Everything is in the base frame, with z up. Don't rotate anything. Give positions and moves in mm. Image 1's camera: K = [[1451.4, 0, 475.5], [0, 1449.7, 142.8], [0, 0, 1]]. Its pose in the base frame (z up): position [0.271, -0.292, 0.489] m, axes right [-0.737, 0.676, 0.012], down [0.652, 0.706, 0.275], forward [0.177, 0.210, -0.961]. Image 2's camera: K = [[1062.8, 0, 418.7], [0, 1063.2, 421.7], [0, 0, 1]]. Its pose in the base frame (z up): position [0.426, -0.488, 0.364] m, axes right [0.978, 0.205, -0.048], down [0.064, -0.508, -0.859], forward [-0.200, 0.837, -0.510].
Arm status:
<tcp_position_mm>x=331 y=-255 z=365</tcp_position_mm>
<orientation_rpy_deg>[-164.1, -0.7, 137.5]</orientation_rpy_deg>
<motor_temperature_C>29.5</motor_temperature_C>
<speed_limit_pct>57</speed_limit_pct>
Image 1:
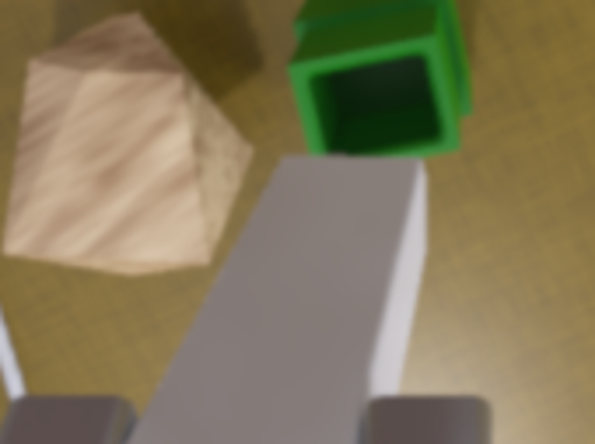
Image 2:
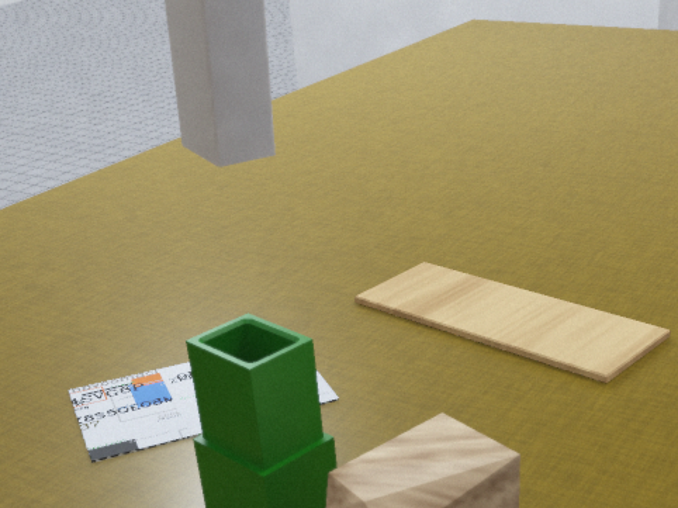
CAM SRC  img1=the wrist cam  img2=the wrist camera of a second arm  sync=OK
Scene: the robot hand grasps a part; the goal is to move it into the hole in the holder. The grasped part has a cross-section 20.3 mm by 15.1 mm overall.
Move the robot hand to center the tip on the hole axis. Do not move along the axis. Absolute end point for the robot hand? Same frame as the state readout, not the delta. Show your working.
Now at x=331 y=-255 z=365
Move by x=-1 y=-1 z=0
x: 331 - 1 = 330
y: -255 - 1 = -256
z: 365 + 0 = 365
Answer: x=330 y=-256 z=365
